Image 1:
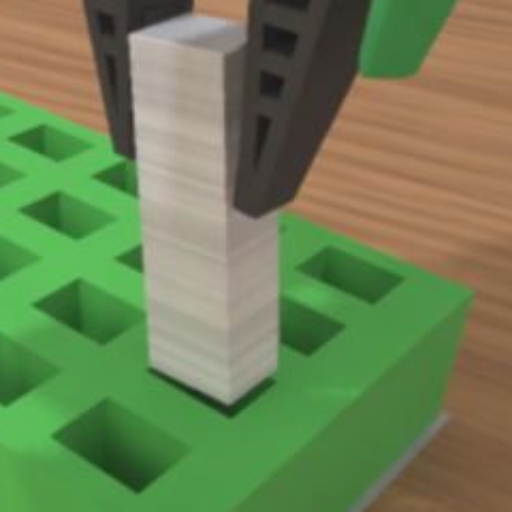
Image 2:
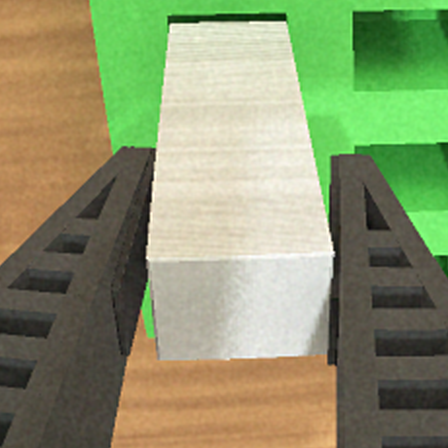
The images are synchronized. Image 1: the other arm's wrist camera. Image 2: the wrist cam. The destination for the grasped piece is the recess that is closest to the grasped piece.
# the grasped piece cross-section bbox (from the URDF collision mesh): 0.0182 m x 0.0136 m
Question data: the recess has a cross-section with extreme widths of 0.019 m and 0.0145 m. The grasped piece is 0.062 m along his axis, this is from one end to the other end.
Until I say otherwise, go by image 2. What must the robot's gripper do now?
Tilt the grasped piece's rear end 6 degrees to the left and 5 degrees away from the viewer, pivoting on its tip. Roll it 3 degrees anticlockwise, as seen from its rear end. Then guide it straight in.
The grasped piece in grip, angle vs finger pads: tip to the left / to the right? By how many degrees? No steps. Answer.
Left, 7 degrees
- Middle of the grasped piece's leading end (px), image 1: (213, 368)
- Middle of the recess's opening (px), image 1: (211, 376)
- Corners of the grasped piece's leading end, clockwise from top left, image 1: (150, 367), (198, 334), (277, 369), (229, 406)
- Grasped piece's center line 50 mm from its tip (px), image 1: (205, 104)
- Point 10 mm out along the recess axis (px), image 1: (217, 330)
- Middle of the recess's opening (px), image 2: (229, 54)
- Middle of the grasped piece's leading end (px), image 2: (228, 61)
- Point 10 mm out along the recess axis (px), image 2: (222, 85)
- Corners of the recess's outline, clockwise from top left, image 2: (166, 15), (286, 12), (290, 93), (175, 95)
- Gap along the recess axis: 2 mm
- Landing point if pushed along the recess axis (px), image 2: (229, 56)
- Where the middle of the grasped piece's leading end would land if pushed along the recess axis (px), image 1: (212, 375)
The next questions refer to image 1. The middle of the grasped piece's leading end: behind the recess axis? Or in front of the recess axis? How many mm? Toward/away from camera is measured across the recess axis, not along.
0 mm
